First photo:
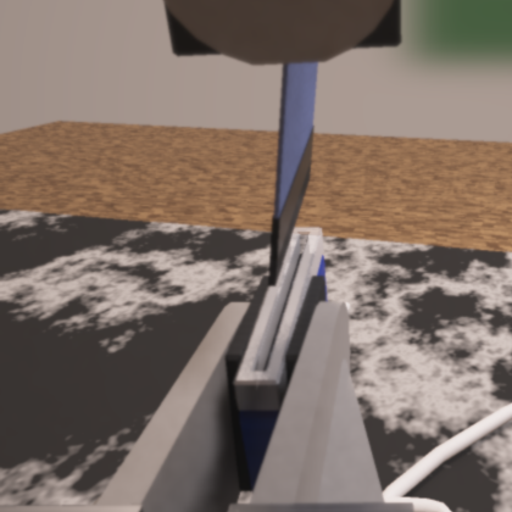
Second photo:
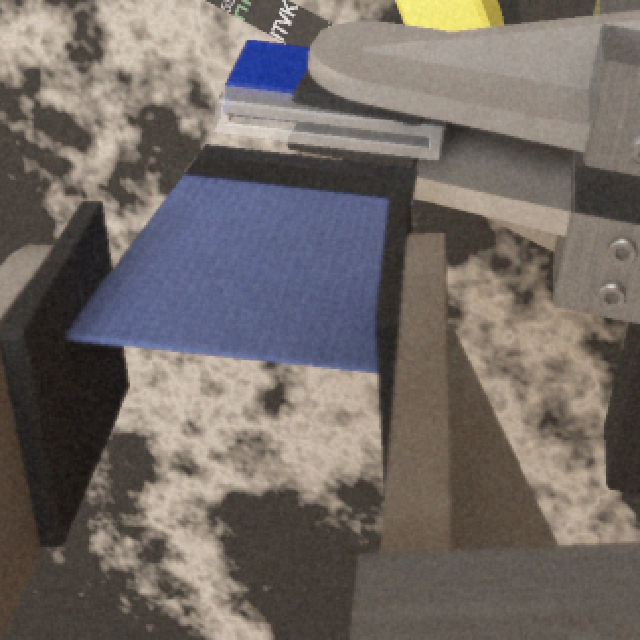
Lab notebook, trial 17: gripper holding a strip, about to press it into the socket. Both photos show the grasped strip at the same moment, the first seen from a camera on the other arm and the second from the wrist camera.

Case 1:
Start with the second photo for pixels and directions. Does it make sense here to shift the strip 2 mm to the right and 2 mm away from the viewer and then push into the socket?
Not yet. Swing the strip's back end 4° to the right and 7° away from the viewer, pivoting on its tip. Roll it 2° clockwise, as seen from its back end. Then make that move, and push it straight in.
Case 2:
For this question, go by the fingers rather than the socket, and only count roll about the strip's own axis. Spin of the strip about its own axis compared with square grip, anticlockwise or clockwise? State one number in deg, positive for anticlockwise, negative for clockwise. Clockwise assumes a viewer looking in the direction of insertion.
-8
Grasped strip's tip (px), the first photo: [292, 223]
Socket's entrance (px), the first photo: [284, 290]
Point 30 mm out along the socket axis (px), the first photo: [264, 116]
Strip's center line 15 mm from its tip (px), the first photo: [298, 133]
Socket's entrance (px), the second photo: [329, 131]
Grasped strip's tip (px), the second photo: [312, 159]
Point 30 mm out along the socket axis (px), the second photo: [300, 253]
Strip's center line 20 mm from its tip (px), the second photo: [281, 225]
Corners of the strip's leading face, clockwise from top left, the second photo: [208, 144], [415, 168], [415, 174], [207, 151]
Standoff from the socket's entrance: 12 mm
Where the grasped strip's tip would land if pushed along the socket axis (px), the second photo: [322, 119]
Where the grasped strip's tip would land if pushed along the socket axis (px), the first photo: [298, 285]
